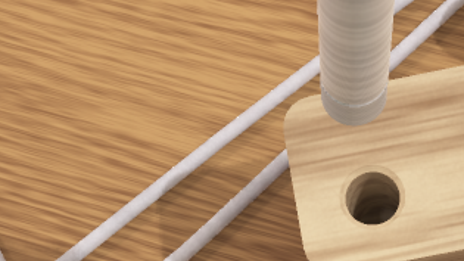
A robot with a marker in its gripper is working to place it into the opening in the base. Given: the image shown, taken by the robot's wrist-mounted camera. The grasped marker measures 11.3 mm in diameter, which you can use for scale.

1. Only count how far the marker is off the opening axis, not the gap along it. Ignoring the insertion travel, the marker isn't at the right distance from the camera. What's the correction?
Move it farther from the camera.
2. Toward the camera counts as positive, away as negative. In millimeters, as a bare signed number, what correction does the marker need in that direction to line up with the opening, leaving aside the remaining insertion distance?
-2.1
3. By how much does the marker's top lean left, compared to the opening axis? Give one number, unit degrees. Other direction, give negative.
-6
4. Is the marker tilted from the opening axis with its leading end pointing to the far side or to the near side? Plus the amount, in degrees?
1° to the near side
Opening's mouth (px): (372, 196)
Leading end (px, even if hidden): (353, 97)
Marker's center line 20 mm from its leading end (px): (354, 50)
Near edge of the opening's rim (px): (379, 222)
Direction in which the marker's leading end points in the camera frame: [-0.01, 0.36, 0.93]
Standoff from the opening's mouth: 73.1 mm
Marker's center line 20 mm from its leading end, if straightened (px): (343, 55)
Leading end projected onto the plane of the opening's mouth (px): (381, 203)
